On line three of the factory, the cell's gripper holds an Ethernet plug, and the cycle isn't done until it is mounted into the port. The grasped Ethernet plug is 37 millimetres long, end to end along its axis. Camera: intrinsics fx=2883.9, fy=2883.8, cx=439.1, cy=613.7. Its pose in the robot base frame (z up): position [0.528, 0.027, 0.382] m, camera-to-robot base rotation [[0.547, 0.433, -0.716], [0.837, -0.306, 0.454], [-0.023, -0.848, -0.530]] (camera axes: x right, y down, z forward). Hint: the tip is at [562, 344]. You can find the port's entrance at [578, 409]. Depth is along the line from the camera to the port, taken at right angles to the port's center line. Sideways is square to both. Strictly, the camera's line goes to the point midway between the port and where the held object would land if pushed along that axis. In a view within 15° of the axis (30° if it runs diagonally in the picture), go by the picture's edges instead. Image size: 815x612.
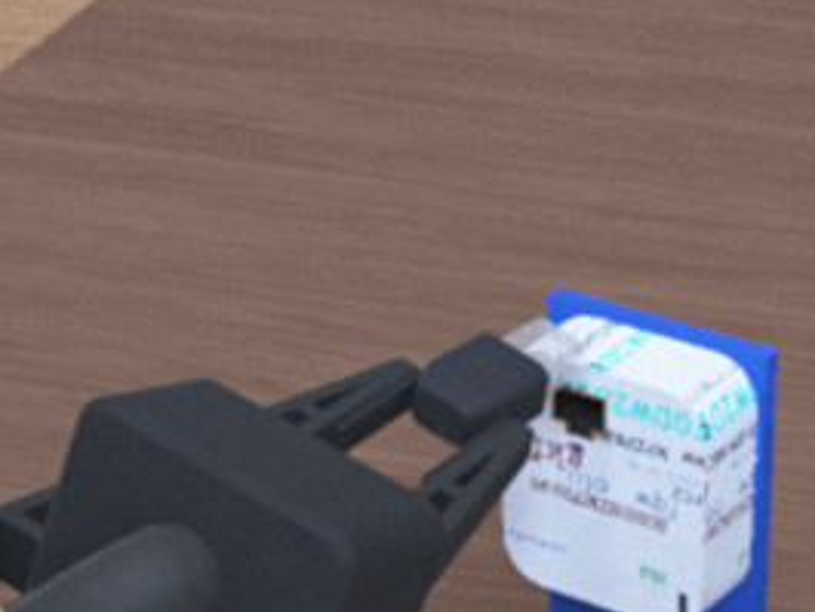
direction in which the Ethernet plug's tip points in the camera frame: [0.65, -0.42, 0.64]
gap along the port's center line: 5.4 mm
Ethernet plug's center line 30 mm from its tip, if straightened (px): [470, 406]
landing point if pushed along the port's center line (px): [578, 333]
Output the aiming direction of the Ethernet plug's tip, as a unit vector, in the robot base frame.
[-0.29, 0.96, 0.00]
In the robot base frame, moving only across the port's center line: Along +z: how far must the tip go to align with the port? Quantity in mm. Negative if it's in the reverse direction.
-16.1
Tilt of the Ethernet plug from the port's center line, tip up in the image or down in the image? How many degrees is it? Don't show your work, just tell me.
down, 3°
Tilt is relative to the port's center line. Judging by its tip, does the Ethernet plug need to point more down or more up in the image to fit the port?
up
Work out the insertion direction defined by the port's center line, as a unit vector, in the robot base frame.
[-0.36, 0.93, 0.00]
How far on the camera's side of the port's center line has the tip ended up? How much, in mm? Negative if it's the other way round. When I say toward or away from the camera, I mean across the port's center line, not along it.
10.9
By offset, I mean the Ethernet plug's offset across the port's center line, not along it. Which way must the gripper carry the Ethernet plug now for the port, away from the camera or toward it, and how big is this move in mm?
Away from the camera, 10.9 mm.
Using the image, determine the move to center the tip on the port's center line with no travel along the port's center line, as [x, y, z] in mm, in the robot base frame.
[0.1, 0.1, -16.1]
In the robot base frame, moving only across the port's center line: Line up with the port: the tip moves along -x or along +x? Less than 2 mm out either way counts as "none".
none
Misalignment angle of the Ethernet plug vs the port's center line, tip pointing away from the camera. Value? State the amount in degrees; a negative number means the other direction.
-3
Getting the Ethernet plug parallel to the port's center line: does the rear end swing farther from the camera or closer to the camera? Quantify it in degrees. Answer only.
closer, 3°
